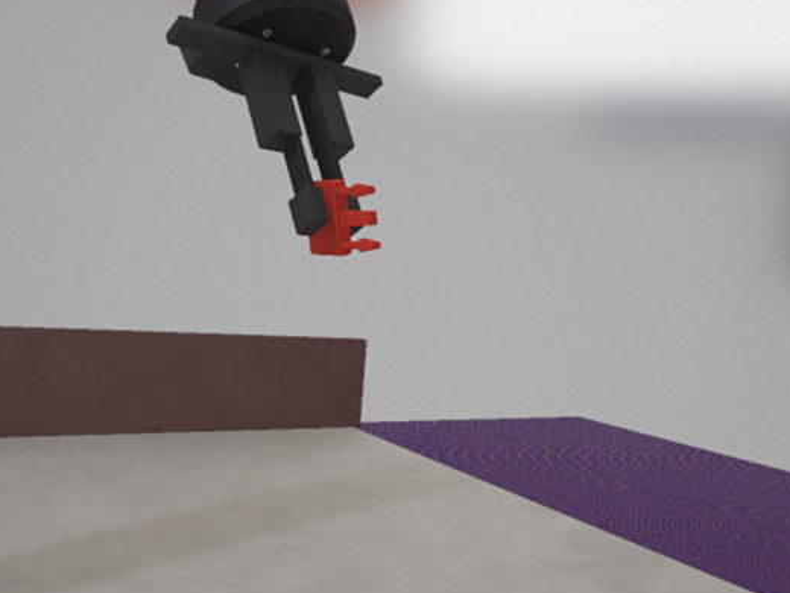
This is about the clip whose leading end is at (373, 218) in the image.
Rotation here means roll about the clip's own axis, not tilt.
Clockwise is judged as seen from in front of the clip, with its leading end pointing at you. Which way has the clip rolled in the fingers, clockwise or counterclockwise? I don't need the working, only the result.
counterclockwise
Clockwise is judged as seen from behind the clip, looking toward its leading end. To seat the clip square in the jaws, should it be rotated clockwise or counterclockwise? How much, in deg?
counterclockwise, 14°
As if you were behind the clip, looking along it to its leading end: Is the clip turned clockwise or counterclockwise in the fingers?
clockwise
